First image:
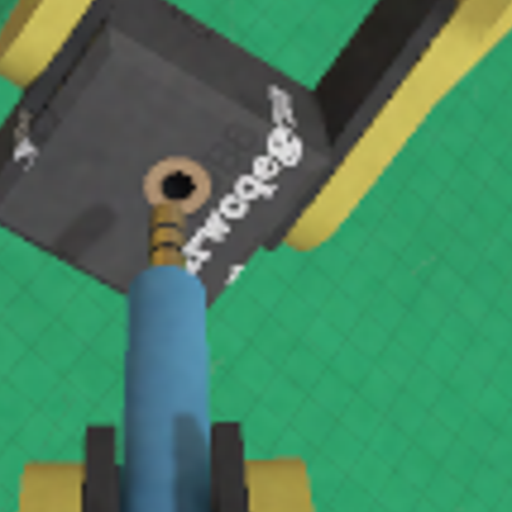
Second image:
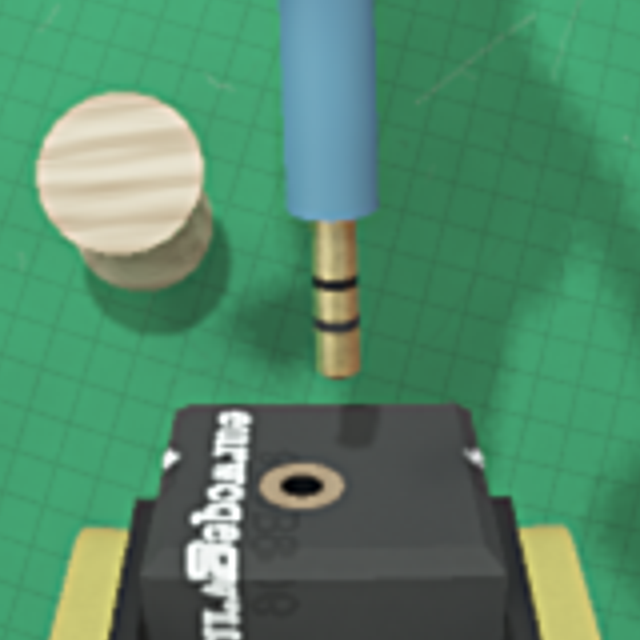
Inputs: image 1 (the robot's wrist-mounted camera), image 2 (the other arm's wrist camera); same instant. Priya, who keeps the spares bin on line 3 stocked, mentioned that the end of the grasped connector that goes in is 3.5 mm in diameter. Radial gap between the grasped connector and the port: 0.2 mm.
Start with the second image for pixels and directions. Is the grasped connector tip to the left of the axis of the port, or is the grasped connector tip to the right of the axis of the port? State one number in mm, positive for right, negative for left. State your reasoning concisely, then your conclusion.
Tip at [338, 373], port at [301, 485]
Gap along the axis ≈ 12.6 mm
Pushed straight in, it lands at [338, 502]
Its miss has a component of 36.7 px right
Scale that way ≈ 11.8 px/mm
Offset = 36.7 / 11.8 = 3.1 mm
Final answer: 3.1

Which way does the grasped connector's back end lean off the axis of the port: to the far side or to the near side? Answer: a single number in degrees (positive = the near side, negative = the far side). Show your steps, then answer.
Tip at [338, 373]
20 mm back along its center line: [330, 130]
If it were straight, that would be at [338, 133]
The difference has a component of 3.5 px to the far side
At about 3.82 px/mm, that's 3.5 / 3.82 = 0.9 mm
Its back end leans asin(0.9 / 20) = 3° that way, so its tip points to the near side
Final answer: -3

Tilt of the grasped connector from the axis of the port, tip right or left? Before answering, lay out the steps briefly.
Tip at [338, 373]
20 mm back along its center line: [330, 130]
If it were straight, that would be at [338, 133]
The difference has a component of 8.1 px left
At about 13.39 px/mm, that's 8.1 / 13.39 = 0.6 mm
Its back end leans asin(0.6 / 20) = 2° that way, so its tip points right
Final answer: Right

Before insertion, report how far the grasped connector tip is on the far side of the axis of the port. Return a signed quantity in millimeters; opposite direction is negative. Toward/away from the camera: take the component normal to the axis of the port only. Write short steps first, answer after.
The second image: tip at [338, 373], port at [301, 485]
The first image: tip at [167, 212], port at [177, 186]
Let g be the gap along the axis, d the offset away from the second image's camera, and s the offset to the right in the second image
s ≈ 3.1 mm
In the second image it looks 9.0 mm out along the axis: 0.84 g + 0.54 d - 0.01 s = 9.0
In the first image it looks -1.0 mm across the axis (right is positive): -0.56 d - 0.83 s = -1.0
Solving: g = 12.6 mm, d = -2.8 mm
Final answer: -2.8
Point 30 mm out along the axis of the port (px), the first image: [178, 346]
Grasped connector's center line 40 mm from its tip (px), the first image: [165, 492]
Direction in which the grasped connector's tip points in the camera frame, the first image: [-0.01, -0.36, 0.93]
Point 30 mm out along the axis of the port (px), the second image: [297, 155]
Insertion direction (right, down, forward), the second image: [-0.01, 0.98, 0.21]
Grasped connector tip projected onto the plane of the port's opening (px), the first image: [167, 154]
